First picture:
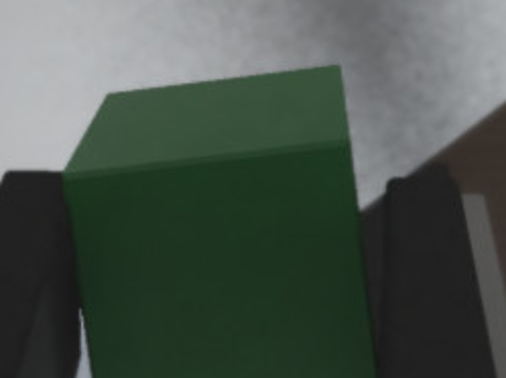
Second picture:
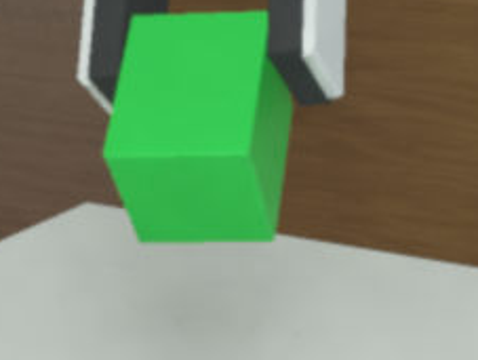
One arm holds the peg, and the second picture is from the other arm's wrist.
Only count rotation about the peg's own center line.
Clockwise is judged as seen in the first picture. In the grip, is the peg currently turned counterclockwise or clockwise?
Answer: Counterclockwise

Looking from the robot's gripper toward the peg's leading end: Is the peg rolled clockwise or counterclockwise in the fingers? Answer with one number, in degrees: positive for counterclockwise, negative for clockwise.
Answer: 8

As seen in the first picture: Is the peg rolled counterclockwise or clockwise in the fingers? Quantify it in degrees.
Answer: Counterclockwise, 8°
